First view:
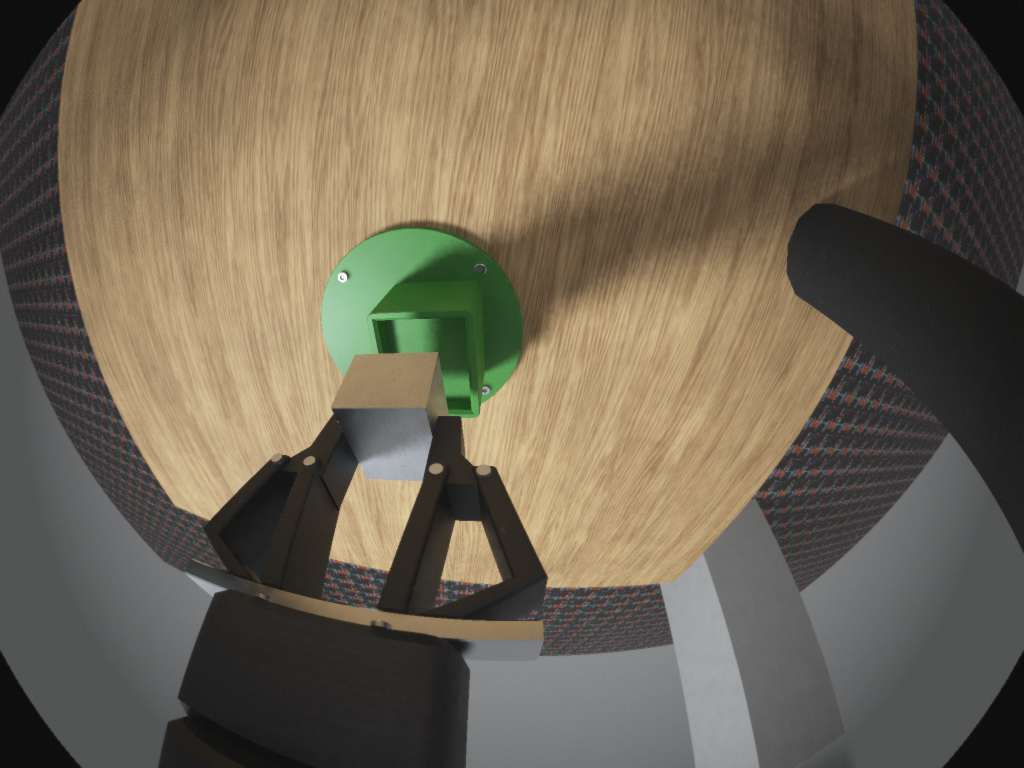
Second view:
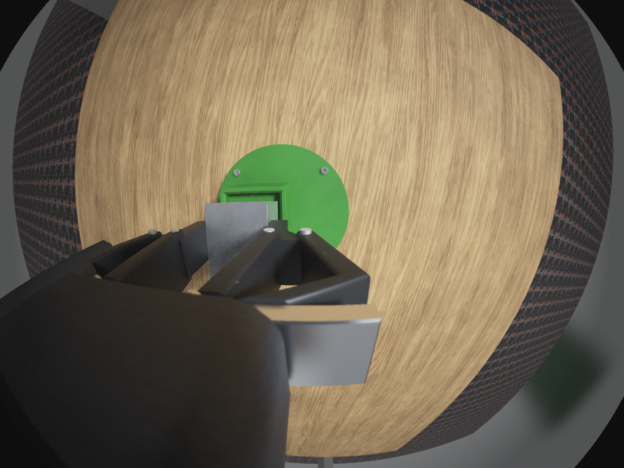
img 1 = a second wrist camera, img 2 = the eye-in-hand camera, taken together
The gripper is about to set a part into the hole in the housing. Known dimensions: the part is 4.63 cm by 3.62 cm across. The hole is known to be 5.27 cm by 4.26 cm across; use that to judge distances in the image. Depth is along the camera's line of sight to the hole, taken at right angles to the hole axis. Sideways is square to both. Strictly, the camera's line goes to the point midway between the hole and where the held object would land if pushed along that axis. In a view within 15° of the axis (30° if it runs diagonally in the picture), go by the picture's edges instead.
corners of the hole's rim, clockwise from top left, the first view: (375, 322), (464, 319), (471, 411), (394, 410)
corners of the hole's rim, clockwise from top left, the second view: (224, 194), (279, 192), (281, 260), (231, 258)
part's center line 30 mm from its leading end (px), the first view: (392, 447)
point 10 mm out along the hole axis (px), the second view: (249, 231)

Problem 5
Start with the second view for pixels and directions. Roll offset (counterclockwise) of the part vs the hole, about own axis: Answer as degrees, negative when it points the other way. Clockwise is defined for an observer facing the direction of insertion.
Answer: 0
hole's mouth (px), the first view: (425, 369)
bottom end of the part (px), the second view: (251, 236)

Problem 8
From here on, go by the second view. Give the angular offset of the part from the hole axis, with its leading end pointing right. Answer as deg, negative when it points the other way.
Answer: 1
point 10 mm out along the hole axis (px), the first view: (421, 380)

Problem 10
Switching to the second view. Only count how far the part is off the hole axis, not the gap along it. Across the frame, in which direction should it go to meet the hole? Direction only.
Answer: left

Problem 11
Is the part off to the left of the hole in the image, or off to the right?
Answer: It's off to the right.
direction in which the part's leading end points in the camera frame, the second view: [0.02, -0.15, 0.99]
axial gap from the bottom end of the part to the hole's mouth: 20.9 mm
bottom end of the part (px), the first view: (406, 393)
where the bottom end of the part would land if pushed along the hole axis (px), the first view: (416, 369)
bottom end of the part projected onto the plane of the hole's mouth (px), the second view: (259, 228)
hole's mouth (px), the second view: (253, 227)
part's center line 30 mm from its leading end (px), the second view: (236, 245)

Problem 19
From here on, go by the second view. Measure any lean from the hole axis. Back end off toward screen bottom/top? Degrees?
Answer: Toward screen top, 8°

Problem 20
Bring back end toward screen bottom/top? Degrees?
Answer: Toward screen bottom, 8°
